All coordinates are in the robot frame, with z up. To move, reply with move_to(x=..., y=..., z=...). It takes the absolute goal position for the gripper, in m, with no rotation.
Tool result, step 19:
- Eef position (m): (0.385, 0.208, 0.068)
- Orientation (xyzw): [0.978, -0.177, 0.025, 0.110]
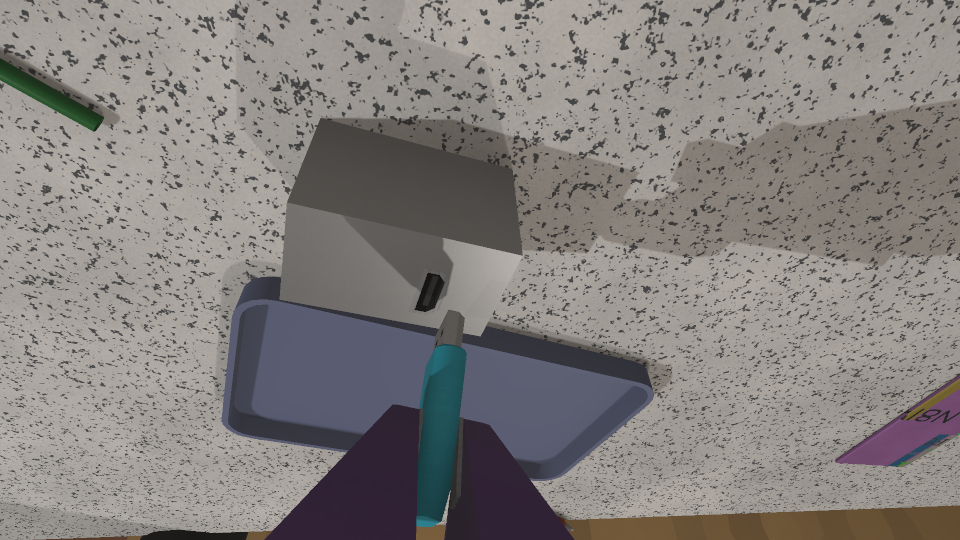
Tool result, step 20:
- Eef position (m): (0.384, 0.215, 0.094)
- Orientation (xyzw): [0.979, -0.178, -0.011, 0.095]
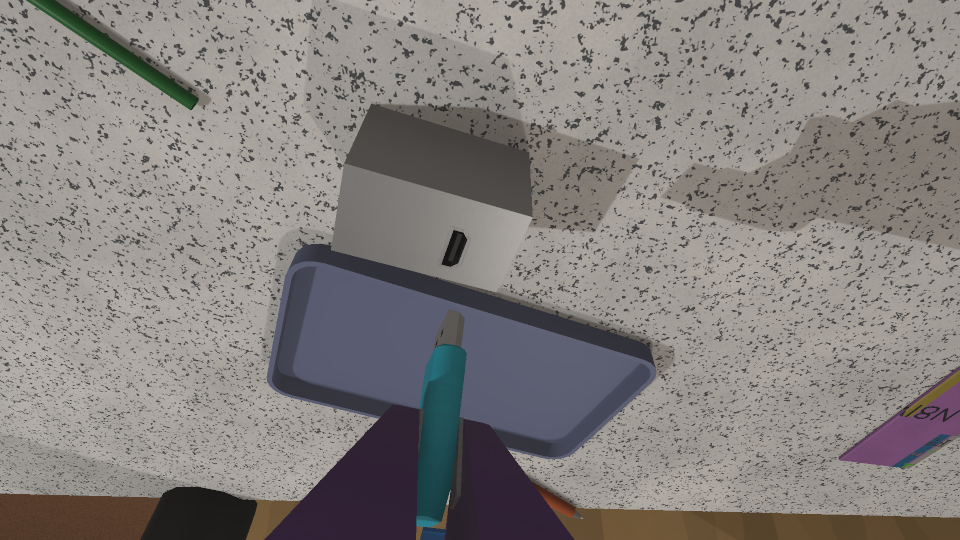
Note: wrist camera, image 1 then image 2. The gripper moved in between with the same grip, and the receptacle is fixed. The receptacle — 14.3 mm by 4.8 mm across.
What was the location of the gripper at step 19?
(0.385, 0.208, 0.068)
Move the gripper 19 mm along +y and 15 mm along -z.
move_to(x=0.384, y=0.234, z=0.079)
